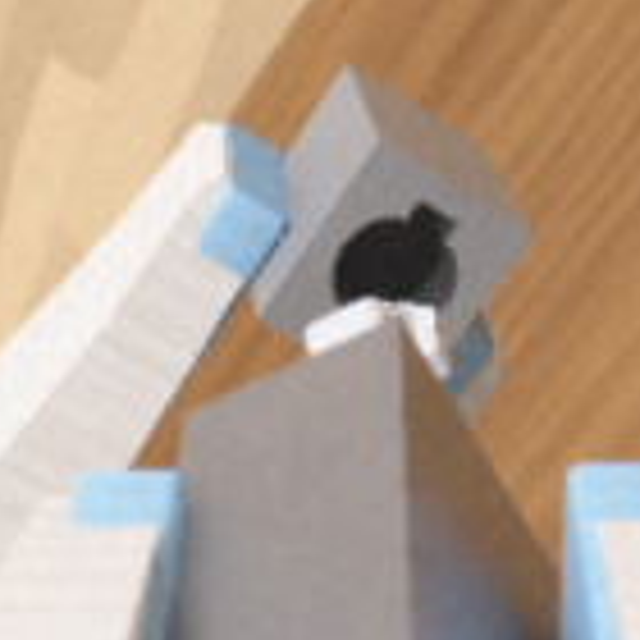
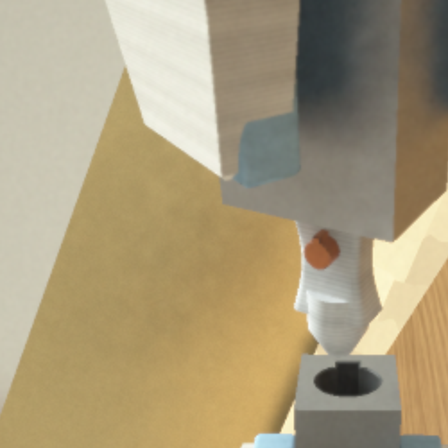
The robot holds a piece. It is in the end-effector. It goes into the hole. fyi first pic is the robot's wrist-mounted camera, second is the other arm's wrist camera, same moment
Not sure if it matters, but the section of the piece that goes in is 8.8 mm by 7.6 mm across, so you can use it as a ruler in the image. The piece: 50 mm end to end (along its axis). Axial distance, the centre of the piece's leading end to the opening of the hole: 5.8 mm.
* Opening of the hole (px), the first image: (394, 277)
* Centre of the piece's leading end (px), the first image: (373, 323)
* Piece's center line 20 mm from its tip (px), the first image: (374, 490)
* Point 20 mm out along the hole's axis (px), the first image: (434, 387)
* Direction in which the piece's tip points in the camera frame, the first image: [0.03, -0.49, 0.87]
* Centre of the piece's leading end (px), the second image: (339, 348)
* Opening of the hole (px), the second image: (347, 380)
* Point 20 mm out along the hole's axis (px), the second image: (348, 233)
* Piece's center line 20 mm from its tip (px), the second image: (336, 200)
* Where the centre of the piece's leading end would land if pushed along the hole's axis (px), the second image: (339, 388)
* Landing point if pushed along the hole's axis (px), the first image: (364, 294)
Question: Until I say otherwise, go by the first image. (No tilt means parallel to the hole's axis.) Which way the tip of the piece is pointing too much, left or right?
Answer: It points too much to the right.
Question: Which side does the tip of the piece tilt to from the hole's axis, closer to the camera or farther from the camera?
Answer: Closer
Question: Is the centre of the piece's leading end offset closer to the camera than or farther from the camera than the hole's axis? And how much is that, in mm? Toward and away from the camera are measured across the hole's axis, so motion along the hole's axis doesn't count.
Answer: 0.5 mm farther
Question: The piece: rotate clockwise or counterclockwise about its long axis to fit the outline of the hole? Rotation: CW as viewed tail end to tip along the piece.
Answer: Counterclockwise
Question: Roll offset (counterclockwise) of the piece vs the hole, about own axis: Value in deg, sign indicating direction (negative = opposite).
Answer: -28
